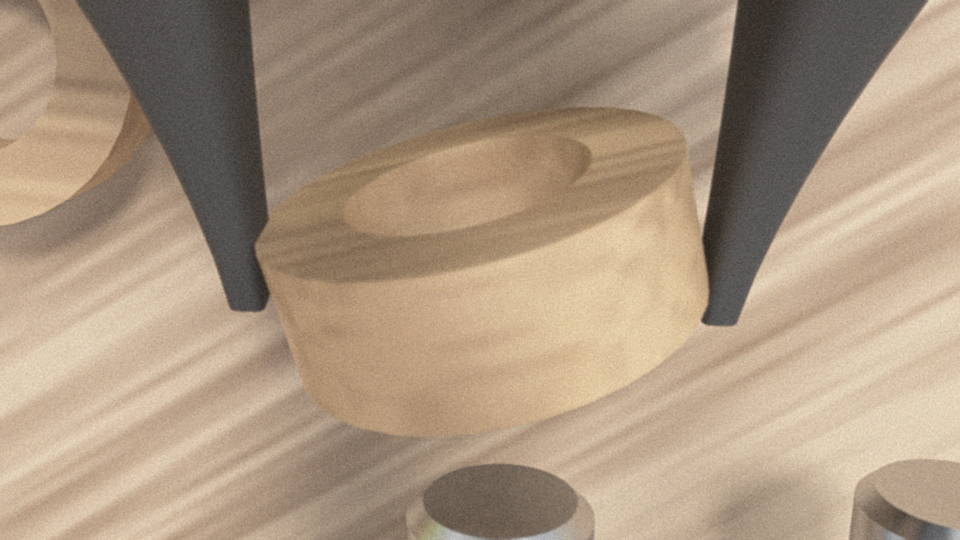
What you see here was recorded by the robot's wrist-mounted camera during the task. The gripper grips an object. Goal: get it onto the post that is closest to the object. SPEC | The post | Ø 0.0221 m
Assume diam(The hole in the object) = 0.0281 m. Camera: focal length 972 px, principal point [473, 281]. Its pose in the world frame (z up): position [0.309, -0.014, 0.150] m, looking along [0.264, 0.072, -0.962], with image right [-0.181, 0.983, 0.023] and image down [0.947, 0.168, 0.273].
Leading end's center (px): [500, 316]
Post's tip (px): [500, 498]
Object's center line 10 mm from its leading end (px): [481, 239]
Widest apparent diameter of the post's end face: 155 px
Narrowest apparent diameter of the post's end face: 76 px
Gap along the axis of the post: 20.2 mm
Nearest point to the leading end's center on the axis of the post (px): [501, 334]
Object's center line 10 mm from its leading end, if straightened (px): [501, 233]
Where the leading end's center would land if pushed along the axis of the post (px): [499, 473]
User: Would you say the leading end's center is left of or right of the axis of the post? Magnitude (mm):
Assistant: 0.1 mm left
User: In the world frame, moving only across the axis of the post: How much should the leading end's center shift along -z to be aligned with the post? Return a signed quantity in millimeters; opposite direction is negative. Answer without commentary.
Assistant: -6.5
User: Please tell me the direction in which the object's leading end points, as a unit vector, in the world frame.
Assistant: [0.90, 0.41, -0.14]
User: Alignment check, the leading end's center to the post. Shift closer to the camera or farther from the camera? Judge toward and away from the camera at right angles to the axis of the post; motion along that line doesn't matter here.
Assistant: Closer
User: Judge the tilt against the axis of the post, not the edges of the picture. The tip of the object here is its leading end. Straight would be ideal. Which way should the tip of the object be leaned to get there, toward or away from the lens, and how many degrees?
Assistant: Toward the lens, 9.2°
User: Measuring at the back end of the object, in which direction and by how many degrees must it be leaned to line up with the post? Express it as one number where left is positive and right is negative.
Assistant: -13.1°
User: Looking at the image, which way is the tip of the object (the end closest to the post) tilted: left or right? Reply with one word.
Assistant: right
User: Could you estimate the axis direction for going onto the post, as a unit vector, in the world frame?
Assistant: [0.98, 0.18, 0.00]
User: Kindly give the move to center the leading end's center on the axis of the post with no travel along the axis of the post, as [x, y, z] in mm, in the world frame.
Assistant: [0.0, -0.2, 6.5]
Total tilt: 16.0°
